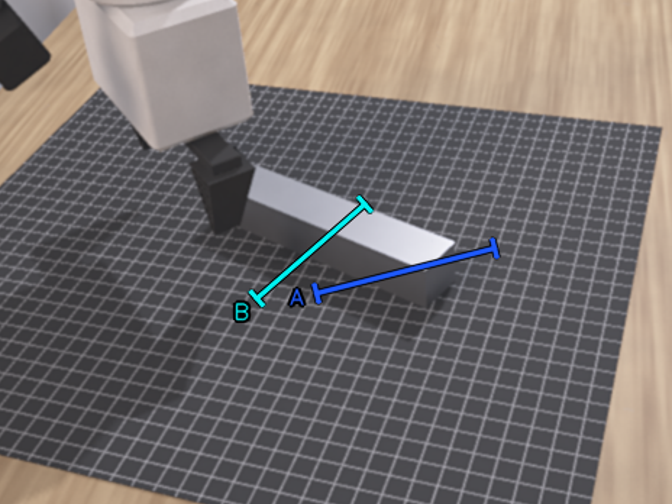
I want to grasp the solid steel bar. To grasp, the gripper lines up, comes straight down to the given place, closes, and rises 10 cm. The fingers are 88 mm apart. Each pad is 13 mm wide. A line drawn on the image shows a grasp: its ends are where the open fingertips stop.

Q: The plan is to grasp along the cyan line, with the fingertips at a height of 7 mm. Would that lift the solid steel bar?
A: Yes.
